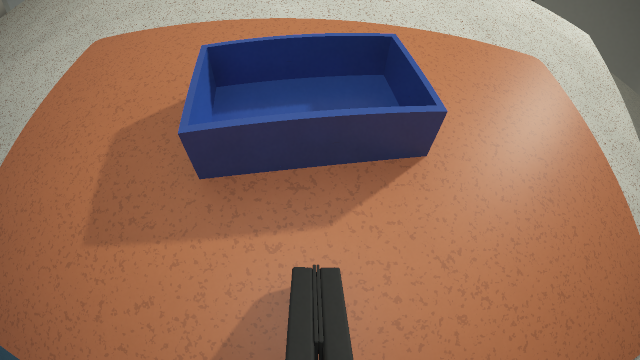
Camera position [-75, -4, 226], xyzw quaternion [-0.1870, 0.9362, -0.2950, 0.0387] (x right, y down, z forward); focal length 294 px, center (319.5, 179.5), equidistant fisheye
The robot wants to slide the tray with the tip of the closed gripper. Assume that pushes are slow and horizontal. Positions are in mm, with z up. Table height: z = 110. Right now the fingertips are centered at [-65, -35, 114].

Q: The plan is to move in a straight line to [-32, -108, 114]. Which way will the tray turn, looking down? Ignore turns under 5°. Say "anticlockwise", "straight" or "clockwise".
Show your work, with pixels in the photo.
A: The push goes from [315, 274] to [310, 125].
In the photo, it goes mostly up.
The center of mass is at [308, 99]. Projected to the push's height, it's at [308, 110].
The push's line passes through the center of mass.
Pushing up, through the center of mass, slides it with almost no turn.
Answer: straight

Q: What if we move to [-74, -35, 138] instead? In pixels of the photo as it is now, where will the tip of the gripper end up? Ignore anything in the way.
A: [343, 264]

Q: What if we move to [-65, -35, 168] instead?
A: [321, 209]
